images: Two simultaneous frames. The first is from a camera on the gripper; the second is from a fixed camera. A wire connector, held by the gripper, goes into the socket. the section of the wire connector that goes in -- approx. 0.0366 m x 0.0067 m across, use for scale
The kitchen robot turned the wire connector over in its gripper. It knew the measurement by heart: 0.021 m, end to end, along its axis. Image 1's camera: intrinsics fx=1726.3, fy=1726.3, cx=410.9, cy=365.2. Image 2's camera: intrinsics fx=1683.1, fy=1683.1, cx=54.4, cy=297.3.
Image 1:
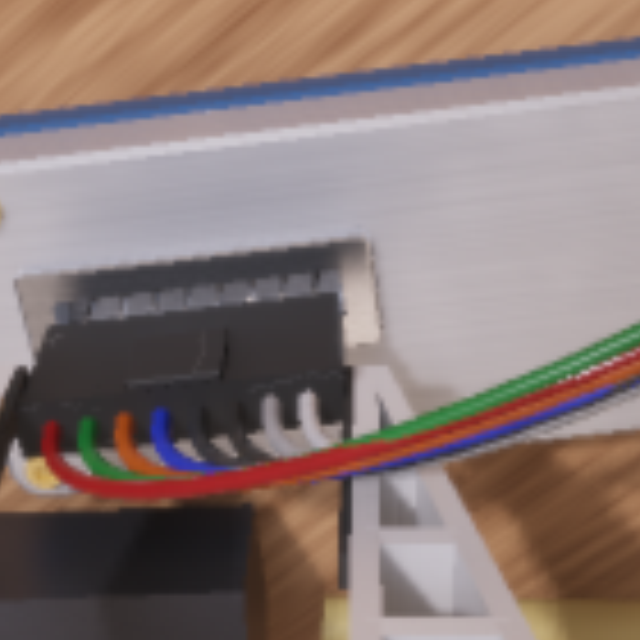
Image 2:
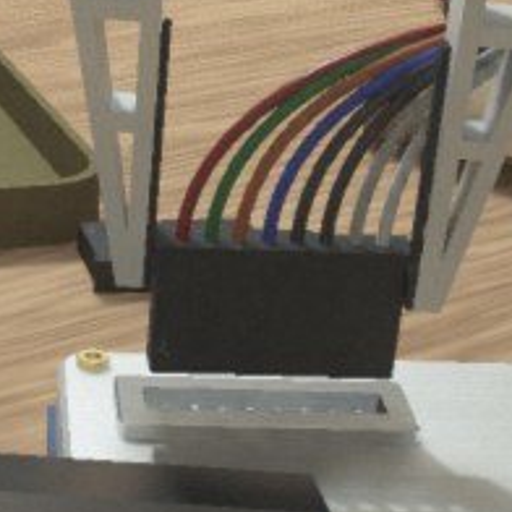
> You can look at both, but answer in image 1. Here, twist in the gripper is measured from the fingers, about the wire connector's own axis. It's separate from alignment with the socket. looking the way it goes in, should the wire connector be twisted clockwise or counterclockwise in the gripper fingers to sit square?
clockwise
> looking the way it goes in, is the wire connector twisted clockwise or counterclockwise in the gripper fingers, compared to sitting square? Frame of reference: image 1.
counterclockwise
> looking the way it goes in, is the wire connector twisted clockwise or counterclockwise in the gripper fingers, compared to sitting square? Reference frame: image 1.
counterclockwise
